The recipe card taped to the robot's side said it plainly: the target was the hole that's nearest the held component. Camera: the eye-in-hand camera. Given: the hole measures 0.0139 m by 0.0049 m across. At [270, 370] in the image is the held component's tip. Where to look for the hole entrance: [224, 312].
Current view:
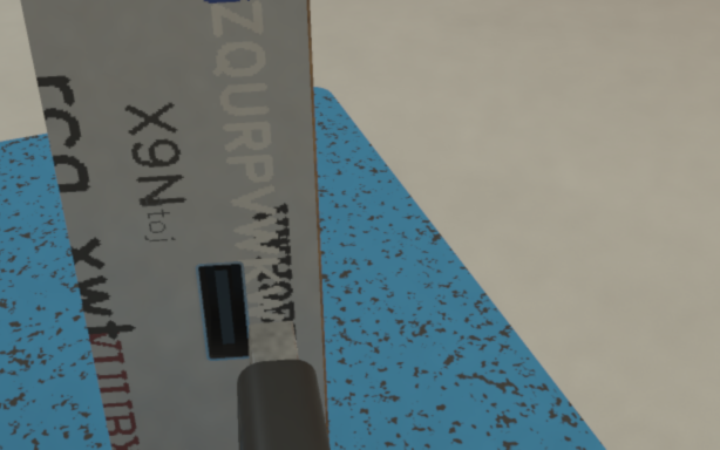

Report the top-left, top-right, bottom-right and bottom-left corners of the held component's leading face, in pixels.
[248, 322], [292, 319], [291, 415], [250, 418]
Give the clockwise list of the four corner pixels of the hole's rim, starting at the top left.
[197, 265], [241, 263], [250, 356], [209, 359]
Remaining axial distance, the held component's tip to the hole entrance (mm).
8 mm
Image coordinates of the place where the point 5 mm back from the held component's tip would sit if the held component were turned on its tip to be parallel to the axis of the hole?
[271, 406]
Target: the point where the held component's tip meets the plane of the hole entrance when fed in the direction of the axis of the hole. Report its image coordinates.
[269, 318]
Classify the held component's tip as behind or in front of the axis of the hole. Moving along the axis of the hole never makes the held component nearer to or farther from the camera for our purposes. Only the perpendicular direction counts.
behind
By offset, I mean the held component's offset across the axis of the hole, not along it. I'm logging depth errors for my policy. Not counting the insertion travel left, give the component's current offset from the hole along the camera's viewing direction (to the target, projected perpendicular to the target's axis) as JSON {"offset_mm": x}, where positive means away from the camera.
{"offset_mm": 1}
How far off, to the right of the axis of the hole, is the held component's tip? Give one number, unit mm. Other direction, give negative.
5
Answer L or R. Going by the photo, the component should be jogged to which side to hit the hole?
L
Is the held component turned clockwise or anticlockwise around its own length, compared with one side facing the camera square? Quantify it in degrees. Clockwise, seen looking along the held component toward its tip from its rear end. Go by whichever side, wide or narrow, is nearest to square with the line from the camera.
clockwise, 5.3°
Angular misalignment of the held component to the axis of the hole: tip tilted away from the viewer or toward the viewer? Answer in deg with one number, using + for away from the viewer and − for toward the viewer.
1.0
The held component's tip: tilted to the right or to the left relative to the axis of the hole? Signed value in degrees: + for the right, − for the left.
-4.3
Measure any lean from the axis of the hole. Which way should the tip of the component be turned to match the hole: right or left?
Right
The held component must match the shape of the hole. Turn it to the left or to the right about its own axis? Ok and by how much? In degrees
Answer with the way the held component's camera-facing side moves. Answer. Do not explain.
left, 3.4°
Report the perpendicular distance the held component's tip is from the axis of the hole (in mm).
5 mm
